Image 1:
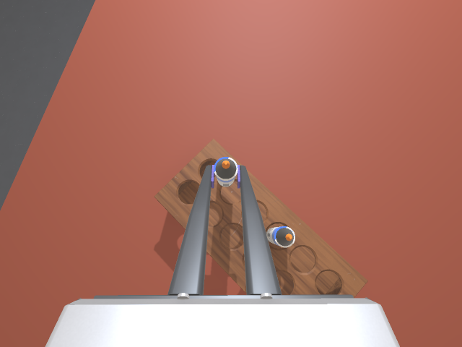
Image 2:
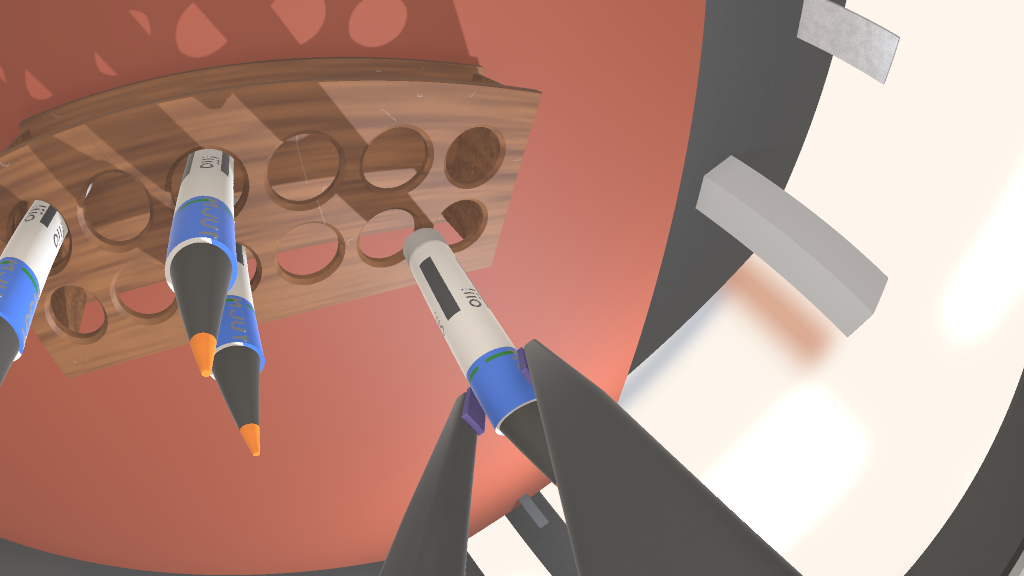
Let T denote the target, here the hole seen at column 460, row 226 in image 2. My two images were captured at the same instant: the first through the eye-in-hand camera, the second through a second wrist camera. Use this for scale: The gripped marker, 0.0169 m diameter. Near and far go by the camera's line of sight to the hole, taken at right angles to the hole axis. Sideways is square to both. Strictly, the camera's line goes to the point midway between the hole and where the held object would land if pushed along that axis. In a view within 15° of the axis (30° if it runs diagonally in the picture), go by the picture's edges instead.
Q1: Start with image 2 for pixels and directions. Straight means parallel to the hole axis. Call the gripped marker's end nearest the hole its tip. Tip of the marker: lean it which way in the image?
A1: Left

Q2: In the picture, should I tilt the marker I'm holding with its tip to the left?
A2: Yes

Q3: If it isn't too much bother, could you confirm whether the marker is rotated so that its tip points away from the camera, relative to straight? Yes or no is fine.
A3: Yes

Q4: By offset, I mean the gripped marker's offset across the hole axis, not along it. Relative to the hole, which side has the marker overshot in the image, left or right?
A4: Left

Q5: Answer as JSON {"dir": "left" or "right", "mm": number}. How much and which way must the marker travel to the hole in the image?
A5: {"dir": "right", "mm": 16}

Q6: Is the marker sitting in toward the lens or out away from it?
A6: in
